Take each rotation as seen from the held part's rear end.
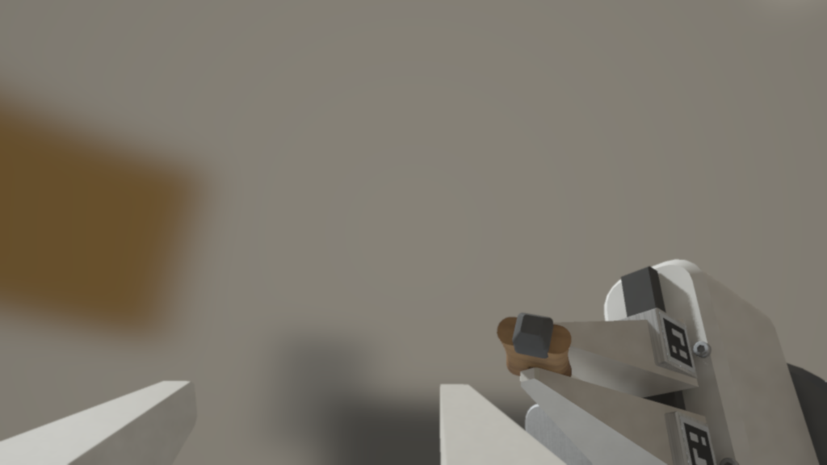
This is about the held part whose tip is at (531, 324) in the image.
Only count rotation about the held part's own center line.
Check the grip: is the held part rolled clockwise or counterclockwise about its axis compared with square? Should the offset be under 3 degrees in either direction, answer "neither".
counterclockwise

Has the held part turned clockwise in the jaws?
no
